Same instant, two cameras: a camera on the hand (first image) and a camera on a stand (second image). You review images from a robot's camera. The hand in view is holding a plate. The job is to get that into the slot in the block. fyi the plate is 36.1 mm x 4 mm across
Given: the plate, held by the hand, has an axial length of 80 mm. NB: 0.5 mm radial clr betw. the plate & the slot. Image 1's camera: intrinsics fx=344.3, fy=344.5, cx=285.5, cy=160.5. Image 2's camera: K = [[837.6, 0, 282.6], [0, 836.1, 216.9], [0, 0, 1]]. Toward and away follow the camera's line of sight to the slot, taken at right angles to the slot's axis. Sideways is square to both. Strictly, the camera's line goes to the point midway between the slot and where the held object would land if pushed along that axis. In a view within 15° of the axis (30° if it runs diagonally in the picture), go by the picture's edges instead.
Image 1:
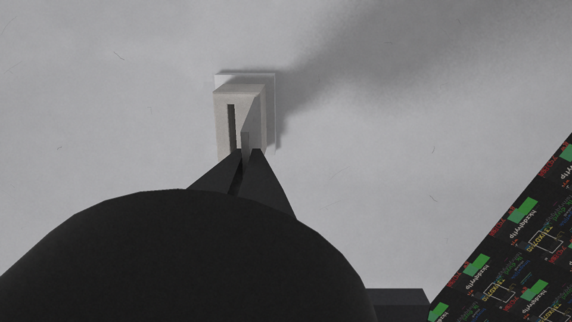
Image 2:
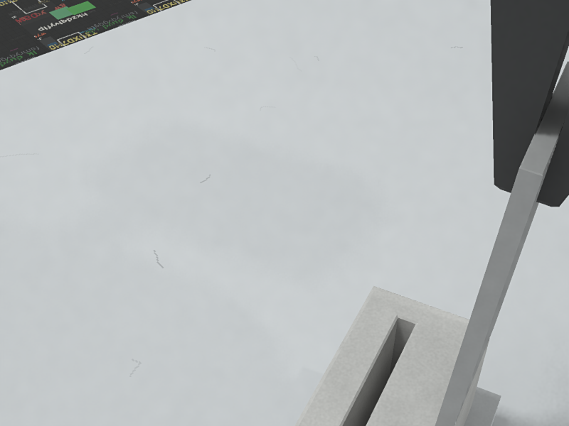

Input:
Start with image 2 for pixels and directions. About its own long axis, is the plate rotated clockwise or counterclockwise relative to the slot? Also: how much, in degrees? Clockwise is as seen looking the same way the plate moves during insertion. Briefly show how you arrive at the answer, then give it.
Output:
Across its tip, its midline runs from [457, 374] to [472, 380]
Matched to the slot, that would run from [457, 374] to [472, 380]
So it's rolled about 0°
Answer: 0 degrees

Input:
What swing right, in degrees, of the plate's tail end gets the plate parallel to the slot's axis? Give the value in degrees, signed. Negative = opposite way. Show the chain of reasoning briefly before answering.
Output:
Tip at [464, 377]
50 mm back along its center line: [515, 232]
If it were straight, that would be at [502, 227]
The difference has a component of 13.5 px right
At about 5.13 px/mm, that's 13.5 / 5.13 = 2.6 mm
Its tail end leans asin(2.6 / 50) = 3° that way, so its tip points left
Answer: -3

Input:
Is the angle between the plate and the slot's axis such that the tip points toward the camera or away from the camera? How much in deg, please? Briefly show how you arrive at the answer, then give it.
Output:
If it were straight, the plate would be seen about 38° from end-on
It's seen about 38° from end-on
Its tail end leans 38 - 38 = 0°
Answer: 0 degrees
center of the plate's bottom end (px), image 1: [258, 122]
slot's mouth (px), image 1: [232, 129]
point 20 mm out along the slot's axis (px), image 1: [226, 138]
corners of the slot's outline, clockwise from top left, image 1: [227, 104], [234, 104], [237, 154], [230, 153]
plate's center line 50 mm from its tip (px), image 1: [251, 146]
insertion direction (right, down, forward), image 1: [0.05, -0.37, 0.93]
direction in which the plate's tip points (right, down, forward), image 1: [0.00, -0.38, 0.93]
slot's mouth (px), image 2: [381, 371]
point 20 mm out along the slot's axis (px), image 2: [388, 317]
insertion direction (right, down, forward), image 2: [0.00, 0.74, 0.68]
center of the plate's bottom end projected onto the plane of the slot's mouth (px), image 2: [464, 380]
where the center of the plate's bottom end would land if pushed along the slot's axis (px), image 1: [258, 121]

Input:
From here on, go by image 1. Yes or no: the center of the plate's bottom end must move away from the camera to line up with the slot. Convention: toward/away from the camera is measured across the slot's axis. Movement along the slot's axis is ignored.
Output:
yes

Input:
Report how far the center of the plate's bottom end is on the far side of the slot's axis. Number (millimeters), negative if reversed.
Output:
-15.3
